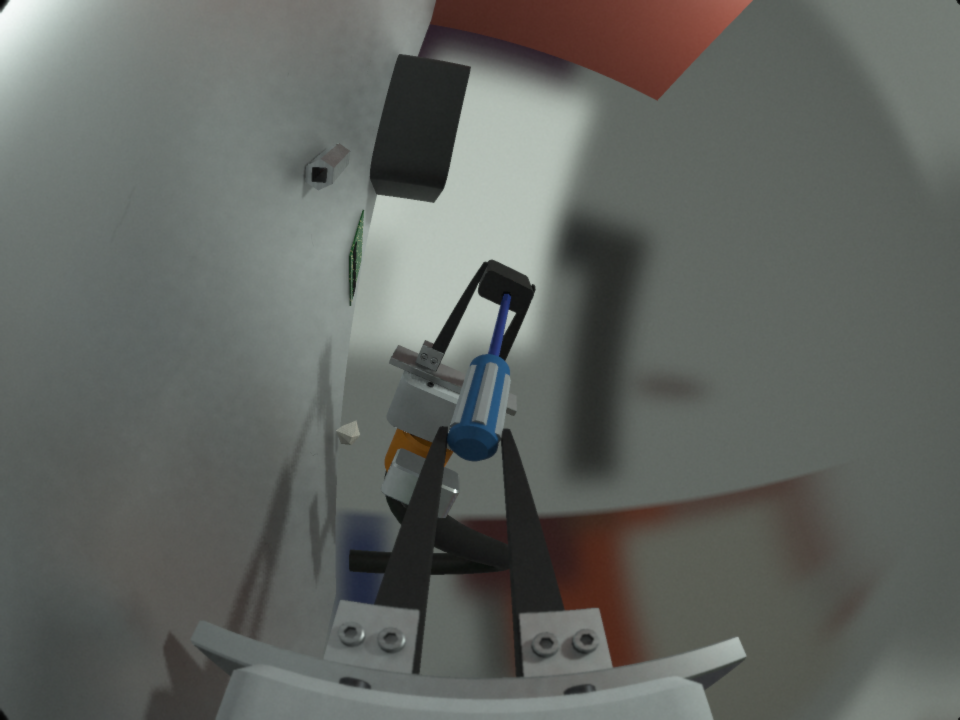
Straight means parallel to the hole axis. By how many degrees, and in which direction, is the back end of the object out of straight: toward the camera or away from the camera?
9°, away from the camera
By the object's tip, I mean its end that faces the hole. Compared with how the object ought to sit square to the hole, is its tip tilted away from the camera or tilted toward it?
Toward it
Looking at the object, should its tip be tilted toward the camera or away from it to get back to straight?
away
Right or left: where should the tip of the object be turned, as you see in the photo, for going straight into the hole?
left
